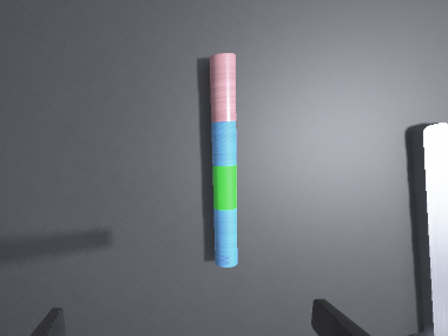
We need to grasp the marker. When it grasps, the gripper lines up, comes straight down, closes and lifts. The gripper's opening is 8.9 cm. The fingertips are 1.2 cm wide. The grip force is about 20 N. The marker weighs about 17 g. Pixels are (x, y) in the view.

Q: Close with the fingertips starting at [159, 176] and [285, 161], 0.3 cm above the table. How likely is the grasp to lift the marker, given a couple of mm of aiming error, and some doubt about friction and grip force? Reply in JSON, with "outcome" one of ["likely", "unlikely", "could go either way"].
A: {"outcome": "likely"}
